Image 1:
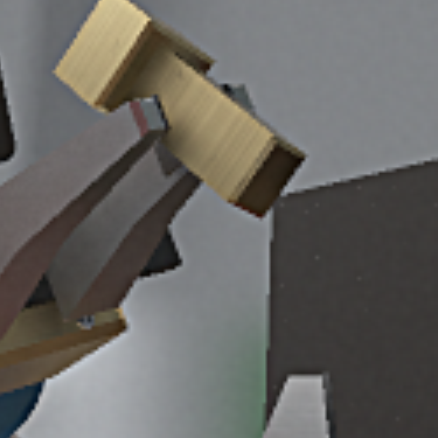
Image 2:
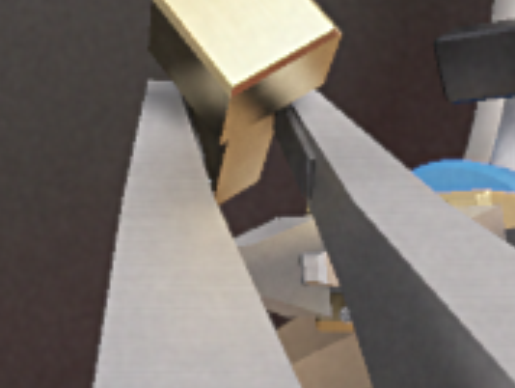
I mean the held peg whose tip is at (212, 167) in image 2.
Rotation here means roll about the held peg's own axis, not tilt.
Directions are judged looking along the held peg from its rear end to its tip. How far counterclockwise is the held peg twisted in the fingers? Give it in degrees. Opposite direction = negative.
+31
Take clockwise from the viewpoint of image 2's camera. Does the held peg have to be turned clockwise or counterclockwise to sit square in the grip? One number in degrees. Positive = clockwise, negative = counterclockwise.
+31
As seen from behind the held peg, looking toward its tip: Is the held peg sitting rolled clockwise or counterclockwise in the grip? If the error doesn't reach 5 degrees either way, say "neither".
Counterclockwise
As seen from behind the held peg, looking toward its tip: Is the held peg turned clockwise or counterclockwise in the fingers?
Counterclockwise
